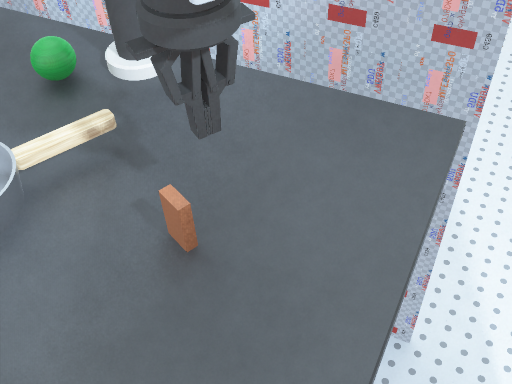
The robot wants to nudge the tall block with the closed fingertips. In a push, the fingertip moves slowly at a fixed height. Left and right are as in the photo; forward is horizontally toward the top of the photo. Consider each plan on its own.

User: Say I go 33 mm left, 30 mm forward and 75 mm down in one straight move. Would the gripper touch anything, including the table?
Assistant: No.

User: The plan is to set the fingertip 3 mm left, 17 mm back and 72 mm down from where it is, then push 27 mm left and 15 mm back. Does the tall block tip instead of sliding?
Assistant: Yes.
